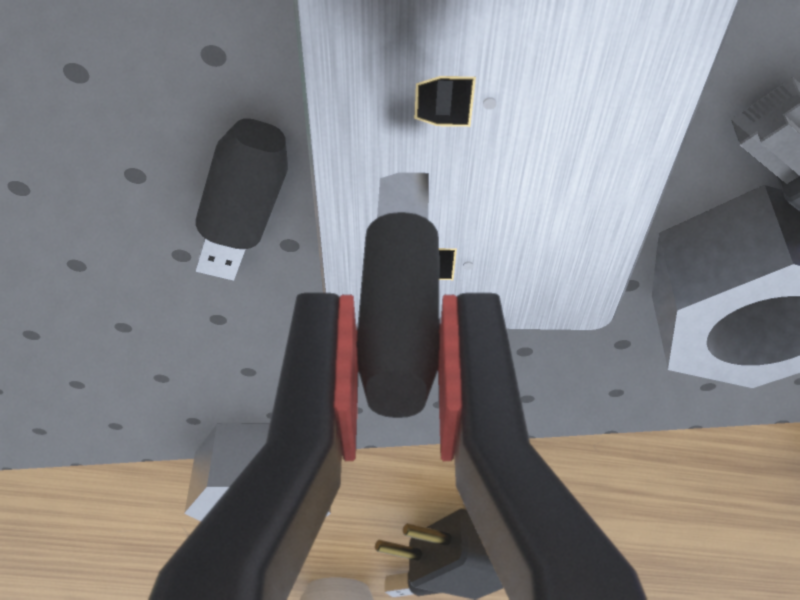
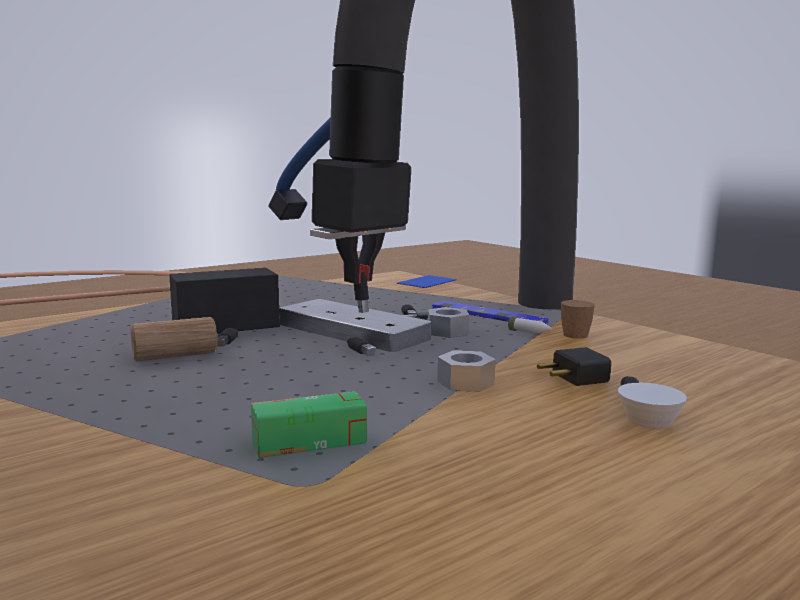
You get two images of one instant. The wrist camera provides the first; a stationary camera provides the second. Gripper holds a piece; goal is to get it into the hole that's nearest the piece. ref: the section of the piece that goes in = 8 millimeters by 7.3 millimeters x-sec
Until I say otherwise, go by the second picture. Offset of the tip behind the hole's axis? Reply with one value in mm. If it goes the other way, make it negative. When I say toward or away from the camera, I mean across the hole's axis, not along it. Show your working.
The second picture: tip at (363, 312), hole at (359, 318)
The first picture: tip at (404, 192), hole at (444, 101)
Let g be the gap along the axis, d the offset away from the second picture's camera, and s the offset to the right in the second picture
s ≈ 3.7 mm
In the second picture it looks 6.0 mm out along the axis: 0.97 g + 0.24 d = 6.0
In the first picture it looks -6.6 mm across the axis (right is positive): 0.8 d + 0.6 s = -6.6
Solving: g = 8.9 mm, d = -11.0 mm
Answer: -11.0
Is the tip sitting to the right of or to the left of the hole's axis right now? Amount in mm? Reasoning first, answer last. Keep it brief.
Tip at (363, 312), hole at (359, 318)
Gap along the axis ≈ 8.9 mm
Pushed straight in, it lands at (363, 321)
Its miss has a component of 3.9 px to the right
Scale that way ≈ 1.05 px/mm
Offset = 3.9 / 1.05 = 3.7 mm
Answer: 3.7 mm right
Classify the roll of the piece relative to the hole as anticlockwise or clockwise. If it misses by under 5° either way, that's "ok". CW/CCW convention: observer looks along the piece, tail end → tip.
ok
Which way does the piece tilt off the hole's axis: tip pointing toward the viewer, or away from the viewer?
Toward
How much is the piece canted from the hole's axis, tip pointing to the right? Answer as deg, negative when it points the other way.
6
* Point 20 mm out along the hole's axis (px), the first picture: (447, 199)
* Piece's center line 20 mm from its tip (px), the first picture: (400, 286)
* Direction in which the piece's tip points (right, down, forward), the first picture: [0.03, -0.73, 0.68]
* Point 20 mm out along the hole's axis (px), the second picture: (359, 298)
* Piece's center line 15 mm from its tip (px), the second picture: (361, 296)
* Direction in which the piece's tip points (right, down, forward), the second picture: [0.09, 0.98, 0.17]
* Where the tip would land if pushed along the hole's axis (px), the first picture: (404, 152)
